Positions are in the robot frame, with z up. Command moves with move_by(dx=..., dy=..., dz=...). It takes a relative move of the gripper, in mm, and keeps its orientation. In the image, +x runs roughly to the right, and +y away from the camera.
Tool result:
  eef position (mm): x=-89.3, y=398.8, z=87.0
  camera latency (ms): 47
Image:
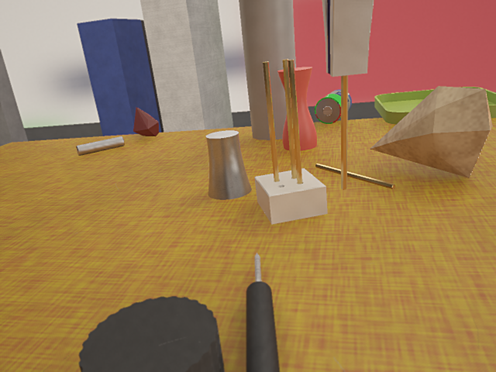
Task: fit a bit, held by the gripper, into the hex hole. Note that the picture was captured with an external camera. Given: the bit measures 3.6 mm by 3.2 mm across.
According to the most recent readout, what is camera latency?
47 ms
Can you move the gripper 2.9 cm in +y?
move_by(dx=0.0, dy=29.0, dz=0.0)
